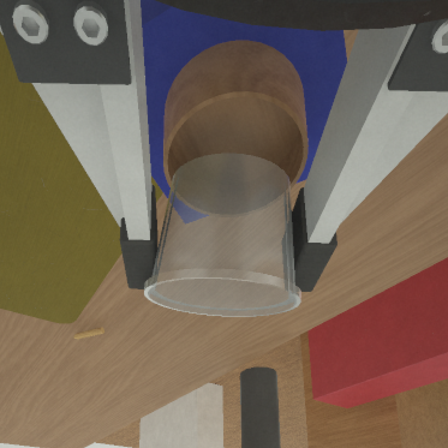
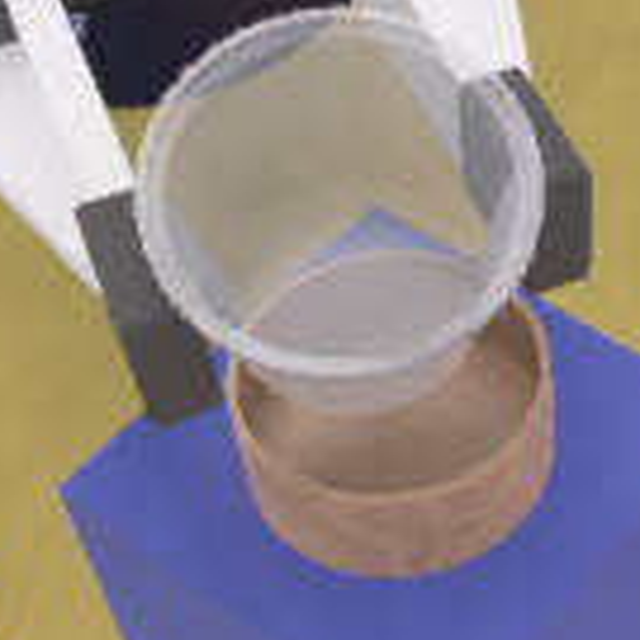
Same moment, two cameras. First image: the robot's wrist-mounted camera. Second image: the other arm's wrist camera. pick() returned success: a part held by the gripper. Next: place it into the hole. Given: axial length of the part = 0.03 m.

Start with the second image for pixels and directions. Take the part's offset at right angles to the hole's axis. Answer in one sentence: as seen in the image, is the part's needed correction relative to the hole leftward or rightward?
Its needed correction is rightward.
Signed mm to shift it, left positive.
-2.8 mm
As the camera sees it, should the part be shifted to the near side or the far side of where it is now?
the near side
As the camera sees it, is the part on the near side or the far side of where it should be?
the far side
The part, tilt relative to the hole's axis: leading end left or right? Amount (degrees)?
1 degree left
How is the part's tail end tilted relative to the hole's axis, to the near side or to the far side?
Near side
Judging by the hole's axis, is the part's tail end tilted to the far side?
No
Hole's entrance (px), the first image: [234, 164]
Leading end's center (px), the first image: [230, 187]
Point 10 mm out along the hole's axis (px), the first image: [235, 193]
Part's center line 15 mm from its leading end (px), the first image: [225, 244]
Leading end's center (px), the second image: [353, 291]
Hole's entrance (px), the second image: [388, 368]
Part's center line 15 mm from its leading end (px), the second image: [347, 241]
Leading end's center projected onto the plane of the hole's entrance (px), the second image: [363, 352]
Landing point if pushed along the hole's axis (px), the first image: [229, 152]
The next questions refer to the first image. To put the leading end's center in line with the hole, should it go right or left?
Right
